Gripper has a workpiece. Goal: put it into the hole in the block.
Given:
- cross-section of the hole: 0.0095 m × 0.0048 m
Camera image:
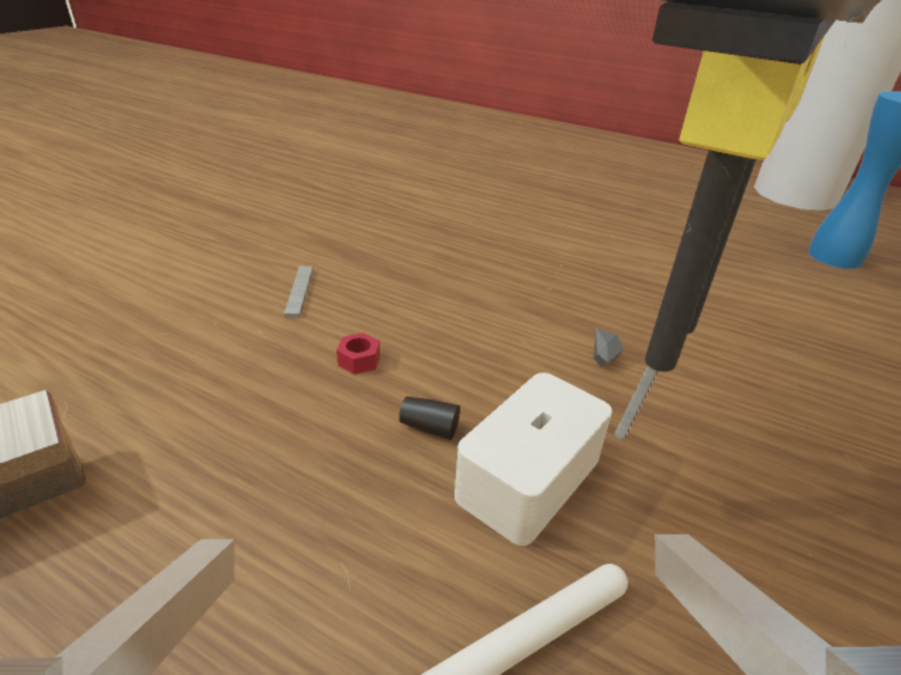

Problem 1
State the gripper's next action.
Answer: Tilt the workpiece's top 9.3 deg to the left and 15.9 deg nearer to the camera, pivoting on its bottom. Twist it 7.0 deg clockwise, as seen from its top. Shift the workpiece 28.9 mm to the left and 6.0 mm further from the camera. Then slide it straight in.
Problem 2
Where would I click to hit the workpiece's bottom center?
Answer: (621, 434)
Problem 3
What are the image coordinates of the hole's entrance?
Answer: (541, 420)
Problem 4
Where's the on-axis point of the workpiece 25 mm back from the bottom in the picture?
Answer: (650, 374)
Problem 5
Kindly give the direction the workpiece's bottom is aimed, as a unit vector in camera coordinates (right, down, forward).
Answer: [-0.28, 0.88, 0.39]
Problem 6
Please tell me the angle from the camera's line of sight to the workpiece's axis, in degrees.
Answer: 64.2 deg
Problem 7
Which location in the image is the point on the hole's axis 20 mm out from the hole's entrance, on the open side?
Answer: (548, 381)
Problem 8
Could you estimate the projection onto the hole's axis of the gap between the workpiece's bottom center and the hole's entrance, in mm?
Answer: 9.5 mm
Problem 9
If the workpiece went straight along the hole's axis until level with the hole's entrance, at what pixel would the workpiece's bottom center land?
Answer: (615, 452)
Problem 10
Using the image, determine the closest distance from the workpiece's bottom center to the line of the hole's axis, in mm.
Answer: 29.5 mm
